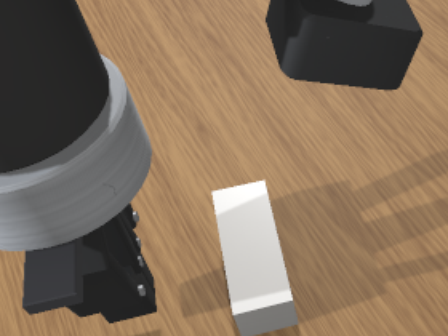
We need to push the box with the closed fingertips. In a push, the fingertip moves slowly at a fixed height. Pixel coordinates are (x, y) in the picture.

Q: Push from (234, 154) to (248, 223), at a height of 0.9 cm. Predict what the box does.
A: It slides along with almost no turn.
